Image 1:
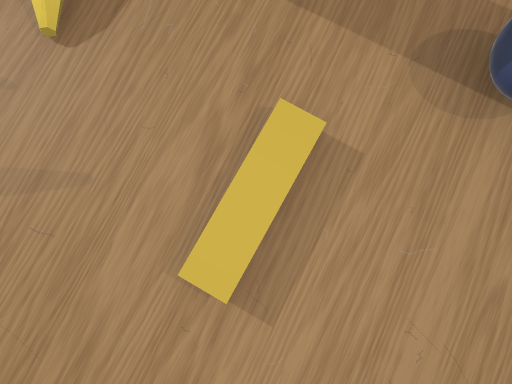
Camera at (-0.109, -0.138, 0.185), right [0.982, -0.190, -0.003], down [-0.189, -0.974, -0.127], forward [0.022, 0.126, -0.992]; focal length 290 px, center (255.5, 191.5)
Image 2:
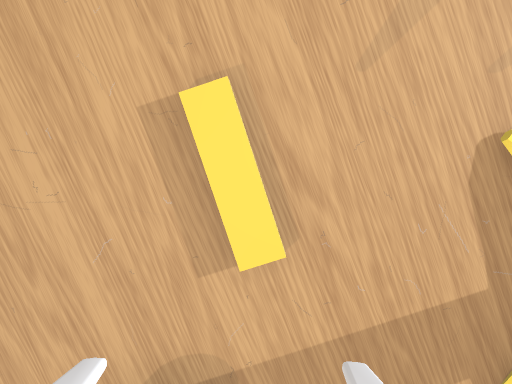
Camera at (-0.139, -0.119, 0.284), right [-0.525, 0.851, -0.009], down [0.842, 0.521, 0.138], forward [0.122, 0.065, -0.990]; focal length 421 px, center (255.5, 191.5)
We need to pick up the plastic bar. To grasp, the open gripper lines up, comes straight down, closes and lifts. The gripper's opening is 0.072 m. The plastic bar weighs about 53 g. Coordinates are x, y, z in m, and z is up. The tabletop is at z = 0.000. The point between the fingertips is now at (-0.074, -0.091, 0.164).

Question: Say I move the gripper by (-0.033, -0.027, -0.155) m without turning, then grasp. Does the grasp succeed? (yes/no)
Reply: yes

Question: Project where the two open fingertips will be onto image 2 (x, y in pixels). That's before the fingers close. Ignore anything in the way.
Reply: (179, 175) and (289, 176)
